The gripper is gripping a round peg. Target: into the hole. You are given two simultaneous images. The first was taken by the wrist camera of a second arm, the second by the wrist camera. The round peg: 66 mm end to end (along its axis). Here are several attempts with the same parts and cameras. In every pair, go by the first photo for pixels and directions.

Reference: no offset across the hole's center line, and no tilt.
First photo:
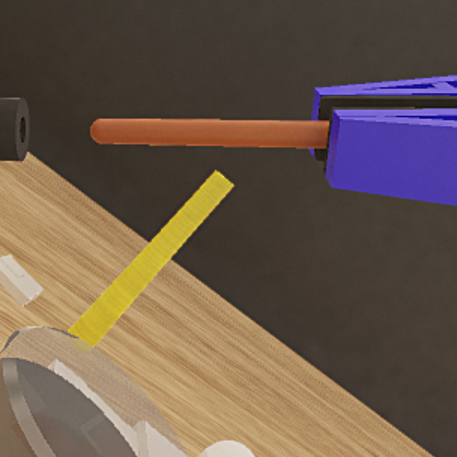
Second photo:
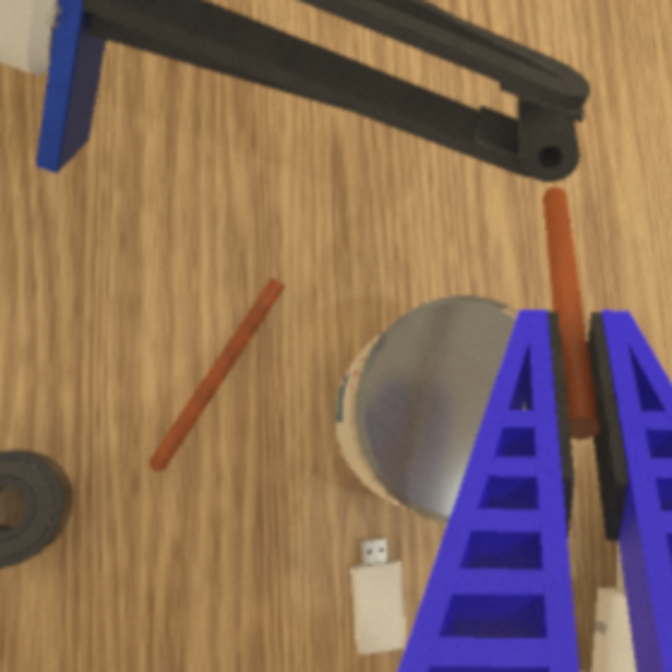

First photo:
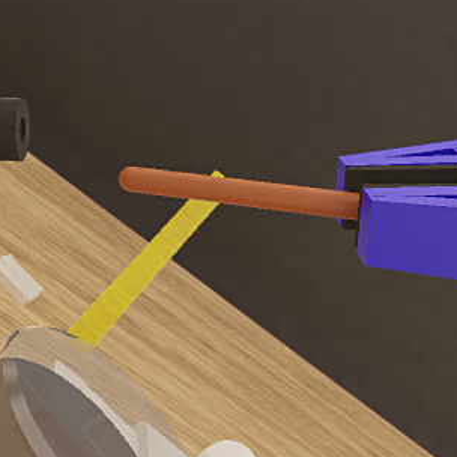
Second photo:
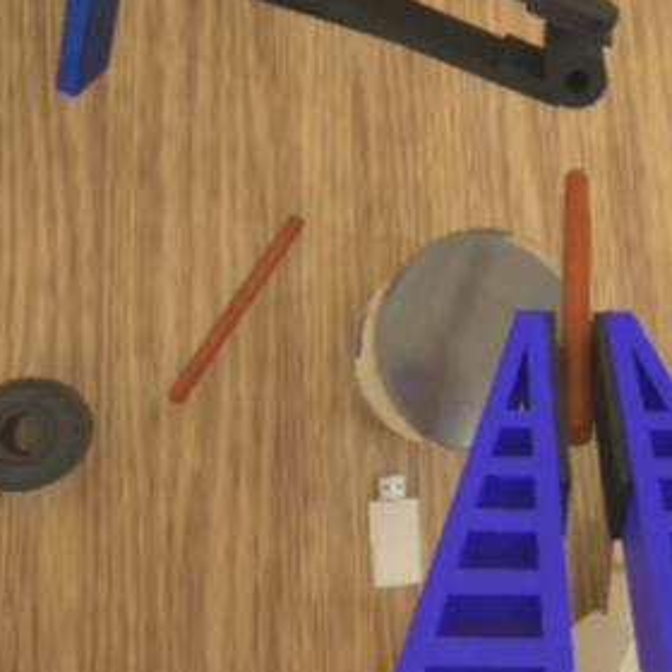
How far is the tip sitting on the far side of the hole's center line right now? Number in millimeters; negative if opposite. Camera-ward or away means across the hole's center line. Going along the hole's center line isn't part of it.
3.9
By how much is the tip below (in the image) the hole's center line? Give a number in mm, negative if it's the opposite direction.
9.9

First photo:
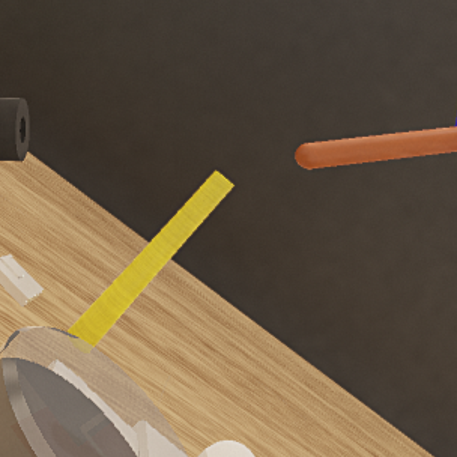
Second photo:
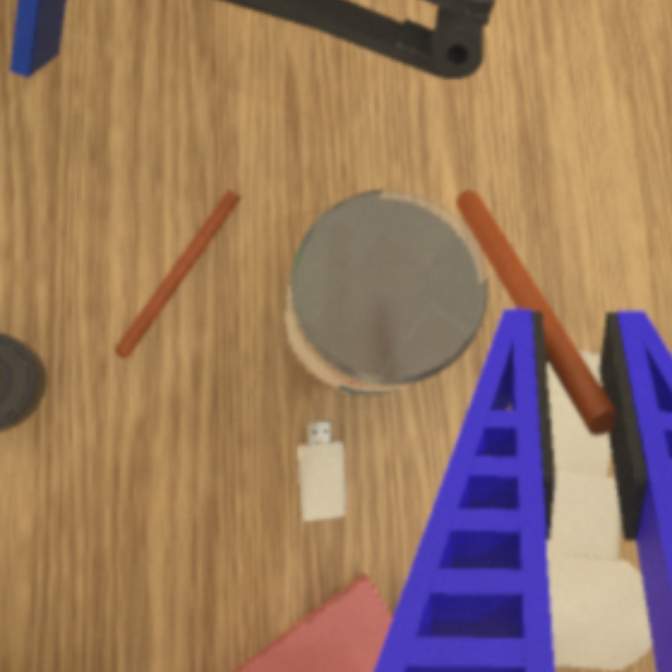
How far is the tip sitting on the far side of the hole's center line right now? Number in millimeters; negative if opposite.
5.4
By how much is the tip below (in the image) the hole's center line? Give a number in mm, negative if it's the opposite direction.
4.7
